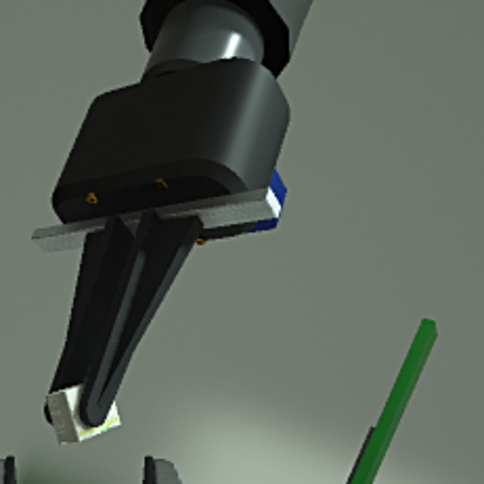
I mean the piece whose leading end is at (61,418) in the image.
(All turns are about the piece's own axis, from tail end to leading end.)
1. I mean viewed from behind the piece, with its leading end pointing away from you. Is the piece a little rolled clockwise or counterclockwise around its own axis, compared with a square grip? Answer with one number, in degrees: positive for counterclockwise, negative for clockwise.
-9
